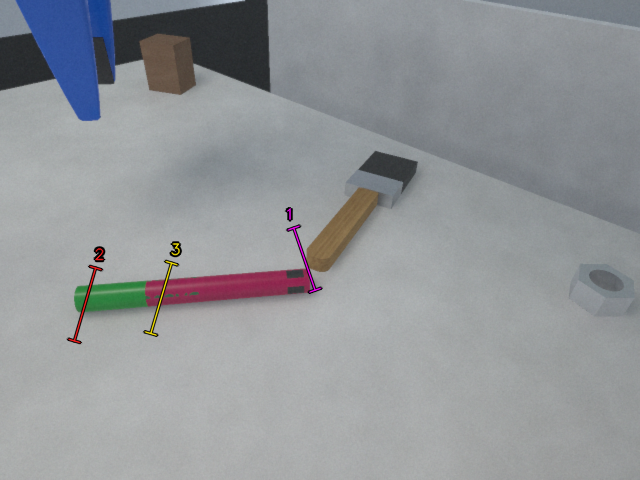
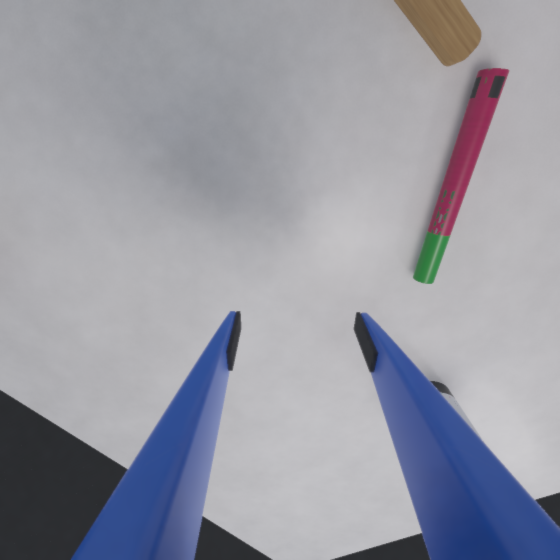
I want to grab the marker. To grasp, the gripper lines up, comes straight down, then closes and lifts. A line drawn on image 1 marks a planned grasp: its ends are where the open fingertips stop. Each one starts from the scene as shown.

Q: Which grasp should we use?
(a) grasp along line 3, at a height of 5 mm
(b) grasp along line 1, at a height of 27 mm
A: (a)
